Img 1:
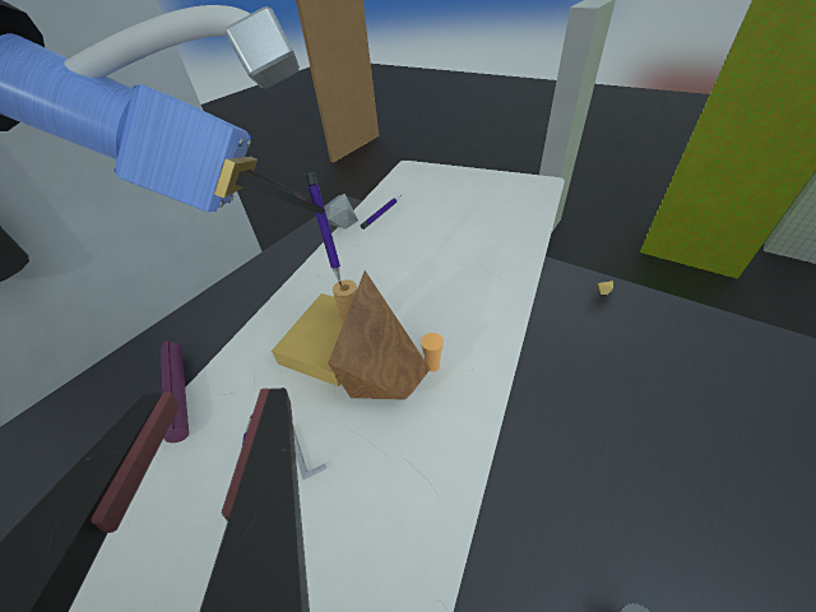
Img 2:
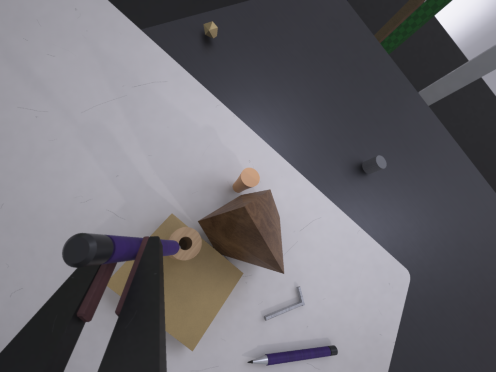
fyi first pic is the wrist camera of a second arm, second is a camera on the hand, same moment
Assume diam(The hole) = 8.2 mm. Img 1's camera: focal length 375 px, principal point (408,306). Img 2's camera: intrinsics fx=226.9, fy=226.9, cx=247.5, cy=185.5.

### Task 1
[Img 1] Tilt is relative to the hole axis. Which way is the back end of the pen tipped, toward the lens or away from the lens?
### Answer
Away from the lens
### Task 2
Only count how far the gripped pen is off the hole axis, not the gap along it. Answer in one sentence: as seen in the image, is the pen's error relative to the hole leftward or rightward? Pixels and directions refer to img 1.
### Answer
Its error is leftward.
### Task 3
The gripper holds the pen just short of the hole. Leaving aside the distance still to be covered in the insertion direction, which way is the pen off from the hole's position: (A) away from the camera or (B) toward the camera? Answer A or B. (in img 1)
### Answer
A
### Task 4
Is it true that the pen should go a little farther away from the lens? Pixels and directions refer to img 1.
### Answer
No
